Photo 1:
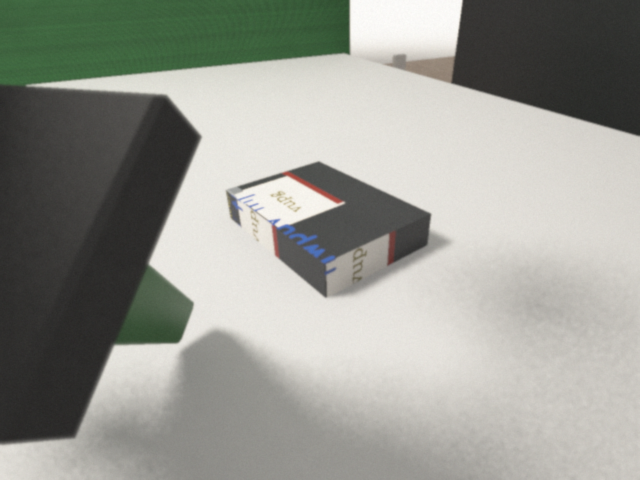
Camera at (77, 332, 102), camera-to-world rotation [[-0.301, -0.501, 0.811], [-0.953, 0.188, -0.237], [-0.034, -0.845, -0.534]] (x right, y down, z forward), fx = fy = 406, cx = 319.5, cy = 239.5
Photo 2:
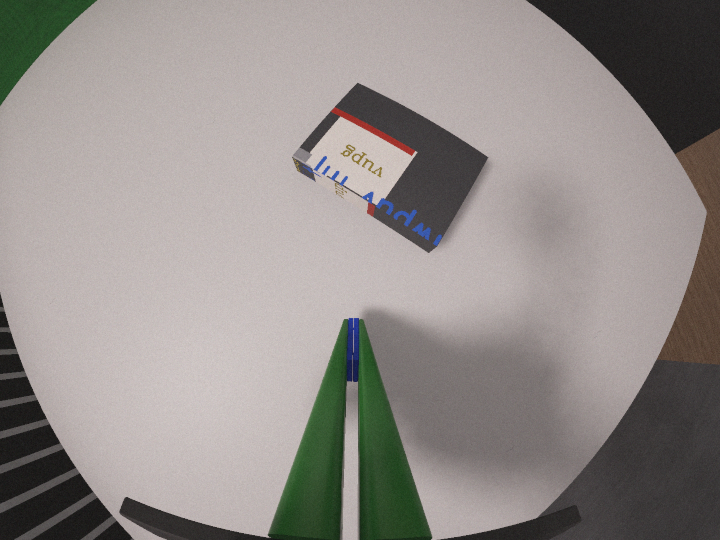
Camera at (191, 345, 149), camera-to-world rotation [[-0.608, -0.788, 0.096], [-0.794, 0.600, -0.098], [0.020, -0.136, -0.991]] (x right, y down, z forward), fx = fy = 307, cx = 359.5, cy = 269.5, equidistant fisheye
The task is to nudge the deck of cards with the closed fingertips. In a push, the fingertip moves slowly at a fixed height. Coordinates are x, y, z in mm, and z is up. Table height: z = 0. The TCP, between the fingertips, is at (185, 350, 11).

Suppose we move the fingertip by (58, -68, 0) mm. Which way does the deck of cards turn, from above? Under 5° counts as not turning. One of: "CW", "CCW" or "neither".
neither
